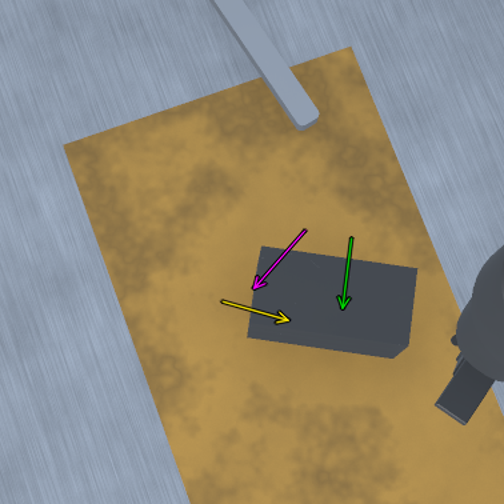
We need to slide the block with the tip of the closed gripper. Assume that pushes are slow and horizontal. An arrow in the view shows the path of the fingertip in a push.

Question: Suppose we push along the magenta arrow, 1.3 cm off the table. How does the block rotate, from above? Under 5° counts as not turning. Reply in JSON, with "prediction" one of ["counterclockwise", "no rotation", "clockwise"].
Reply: {"prediction": "counterclockwise"}
